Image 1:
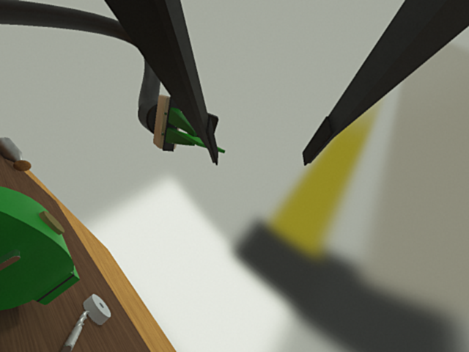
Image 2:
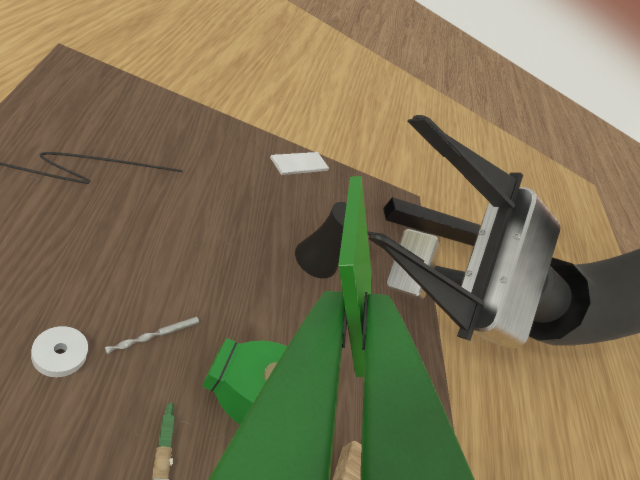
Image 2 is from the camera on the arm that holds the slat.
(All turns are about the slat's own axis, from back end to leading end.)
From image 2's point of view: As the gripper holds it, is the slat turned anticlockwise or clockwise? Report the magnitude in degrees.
9° anticlockwise
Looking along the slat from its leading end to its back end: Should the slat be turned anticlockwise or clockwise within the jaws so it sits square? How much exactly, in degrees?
9° anticlockwise
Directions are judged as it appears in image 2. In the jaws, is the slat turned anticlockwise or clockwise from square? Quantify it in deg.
9° anticlockwise
